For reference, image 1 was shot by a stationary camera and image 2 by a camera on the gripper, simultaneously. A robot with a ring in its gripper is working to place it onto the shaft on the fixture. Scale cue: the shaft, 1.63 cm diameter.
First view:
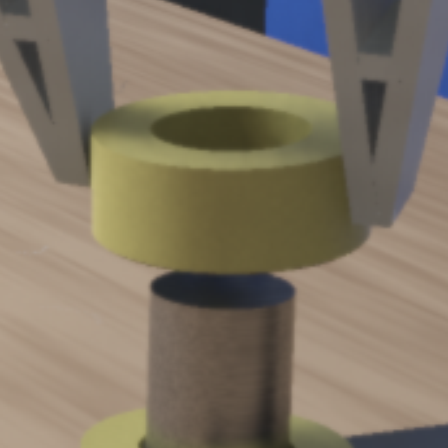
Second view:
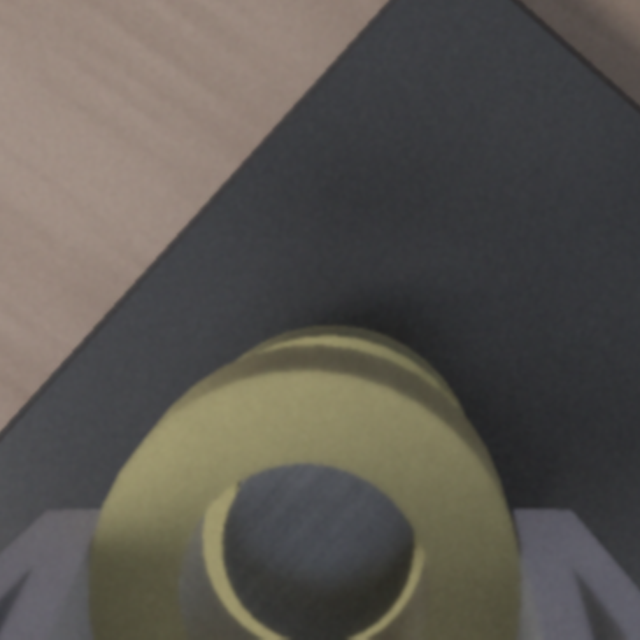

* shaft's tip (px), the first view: (222, 288)
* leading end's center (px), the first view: (230, 230)
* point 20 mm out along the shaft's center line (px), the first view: (228, 115)
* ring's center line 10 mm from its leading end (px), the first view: (231, 145)
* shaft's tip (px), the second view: (318, 544)
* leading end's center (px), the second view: (314, 538)
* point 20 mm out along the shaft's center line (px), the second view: (305, 617)
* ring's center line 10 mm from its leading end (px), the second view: (305, 580)
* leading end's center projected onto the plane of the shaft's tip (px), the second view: (317, 520)
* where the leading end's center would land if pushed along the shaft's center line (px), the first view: (229, 283)

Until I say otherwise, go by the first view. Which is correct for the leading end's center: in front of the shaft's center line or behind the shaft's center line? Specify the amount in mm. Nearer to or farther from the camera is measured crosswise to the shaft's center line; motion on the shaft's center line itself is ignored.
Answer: 1.9 mm behind

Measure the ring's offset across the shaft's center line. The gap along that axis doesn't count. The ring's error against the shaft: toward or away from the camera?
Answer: Away

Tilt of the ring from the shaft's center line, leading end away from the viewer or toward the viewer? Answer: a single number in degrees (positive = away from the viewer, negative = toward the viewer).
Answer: 2

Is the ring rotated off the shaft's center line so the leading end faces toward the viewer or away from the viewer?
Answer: away
